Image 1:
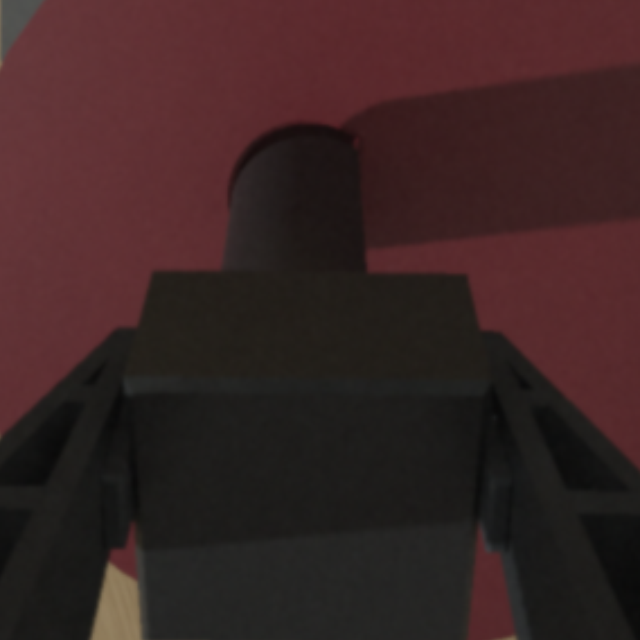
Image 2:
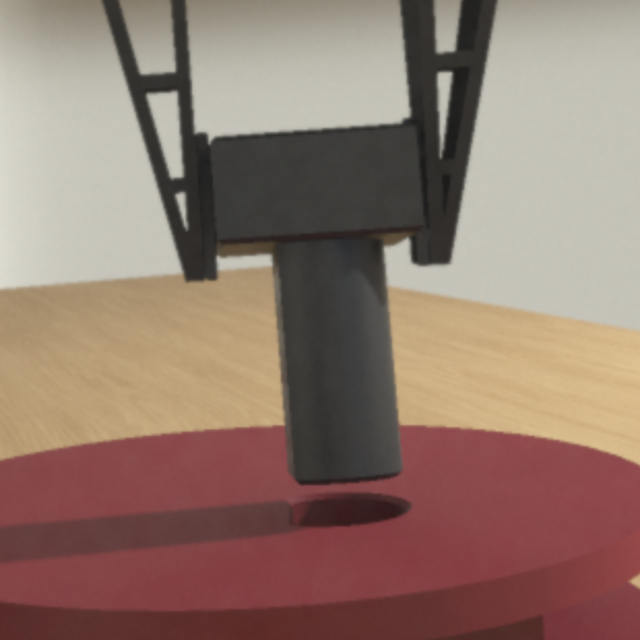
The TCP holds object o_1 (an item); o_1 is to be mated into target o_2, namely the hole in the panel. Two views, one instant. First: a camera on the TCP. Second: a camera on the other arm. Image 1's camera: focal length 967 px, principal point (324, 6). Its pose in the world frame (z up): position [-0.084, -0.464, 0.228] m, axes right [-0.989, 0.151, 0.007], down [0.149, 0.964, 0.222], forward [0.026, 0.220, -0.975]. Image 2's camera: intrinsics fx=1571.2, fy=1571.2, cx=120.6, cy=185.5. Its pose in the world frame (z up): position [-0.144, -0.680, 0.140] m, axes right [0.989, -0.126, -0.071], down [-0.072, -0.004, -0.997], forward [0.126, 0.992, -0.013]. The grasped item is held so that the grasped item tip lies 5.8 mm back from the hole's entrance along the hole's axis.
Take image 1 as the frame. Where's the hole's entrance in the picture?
(309, 197)
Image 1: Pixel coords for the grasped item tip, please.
(310, 203)
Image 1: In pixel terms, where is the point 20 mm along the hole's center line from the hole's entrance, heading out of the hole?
(308, 252)
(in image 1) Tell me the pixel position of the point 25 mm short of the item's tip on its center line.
(309, 298)
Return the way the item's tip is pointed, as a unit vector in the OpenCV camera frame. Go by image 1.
[-0.01, -0.34, 0.94]
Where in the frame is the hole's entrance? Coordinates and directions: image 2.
(334, 508)
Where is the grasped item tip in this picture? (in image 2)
(332, 479)
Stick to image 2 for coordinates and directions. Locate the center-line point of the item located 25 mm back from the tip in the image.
(321, 343)
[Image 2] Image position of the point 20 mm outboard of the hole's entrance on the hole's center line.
(327, 401)
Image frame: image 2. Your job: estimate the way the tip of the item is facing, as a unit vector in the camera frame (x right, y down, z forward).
[0.07, 0.99, -0.11]
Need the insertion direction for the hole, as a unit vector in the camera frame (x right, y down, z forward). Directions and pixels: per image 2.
[0.07, 1.00, 0.01]
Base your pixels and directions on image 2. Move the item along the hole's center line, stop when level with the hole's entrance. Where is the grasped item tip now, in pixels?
(334, 510)
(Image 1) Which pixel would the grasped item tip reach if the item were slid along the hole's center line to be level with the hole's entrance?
(311, 189)
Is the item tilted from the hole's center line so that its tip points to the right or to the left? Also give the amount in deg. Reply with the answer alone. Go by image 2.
right, 1°
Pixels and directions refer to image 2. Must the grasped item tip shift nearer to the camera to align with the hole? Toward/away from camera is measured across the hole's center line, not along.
no
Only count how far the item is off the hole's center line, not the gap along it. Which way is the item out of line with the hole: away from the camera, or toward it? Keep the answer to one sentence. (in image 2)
It is out of line toward the camera.
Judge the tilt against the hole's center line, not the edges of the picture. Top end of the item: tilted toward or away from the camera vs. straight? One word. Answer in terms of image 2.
away
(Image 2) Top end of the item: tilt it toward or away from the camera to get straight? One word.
toward
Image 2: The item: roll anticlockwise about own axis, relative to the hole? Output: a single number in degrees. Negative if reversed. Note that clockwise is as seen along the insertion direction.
3
